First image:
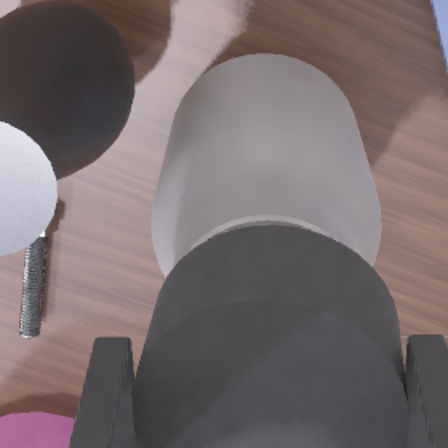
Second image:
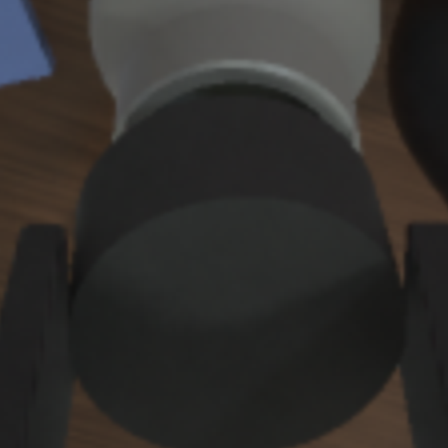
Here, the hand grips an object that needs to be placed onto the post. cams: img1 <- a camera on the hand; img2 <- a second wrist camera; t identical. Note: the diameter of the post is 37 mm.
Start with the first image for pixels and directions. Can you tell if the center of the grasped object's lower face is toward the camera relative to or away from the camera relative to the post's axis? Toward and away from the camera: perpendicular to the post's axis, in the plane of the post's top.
toward

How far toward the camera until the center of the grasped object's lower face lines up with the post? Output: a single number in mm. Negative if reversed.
-2

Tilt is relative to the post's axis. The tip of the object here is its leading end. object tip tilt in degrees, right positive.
4

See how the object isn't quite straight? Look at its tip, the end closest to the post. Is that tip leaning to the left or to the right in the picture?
Right

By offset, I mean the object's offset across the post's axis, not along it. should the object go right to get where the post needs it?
no

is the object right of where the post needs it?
yes

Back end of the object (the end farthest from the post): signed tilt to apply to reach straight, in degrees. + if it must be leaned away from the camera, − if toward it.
-5°

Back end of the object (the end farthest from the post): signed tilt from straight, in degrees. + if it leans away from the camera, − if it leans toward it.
5°
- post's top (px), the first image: (267, 308)
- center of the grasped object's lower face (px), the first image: (275, 330)
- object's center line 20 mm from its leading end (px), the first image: (268, 411)
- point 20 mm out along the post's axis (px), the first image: (269, 372)
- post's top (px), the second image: (235, 164)
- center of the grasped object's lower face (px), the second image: (227, 221)
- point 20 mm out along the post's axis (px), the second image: (236, 268)
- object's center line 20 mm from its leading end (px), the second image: (238, 327)
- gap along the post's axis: 10 mm
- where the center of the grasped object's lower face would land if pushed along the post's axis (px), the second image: (227, 172)
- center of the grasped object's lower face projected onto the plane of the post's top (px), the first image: (274, 301)

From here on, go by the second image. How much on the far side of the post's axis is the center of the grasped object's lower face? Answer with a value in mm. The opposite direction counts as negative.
2

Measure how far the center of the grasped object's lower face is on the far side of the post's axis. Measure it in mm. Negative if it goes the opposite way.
2

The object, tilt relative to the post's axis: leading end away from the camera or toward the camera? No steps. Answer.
away
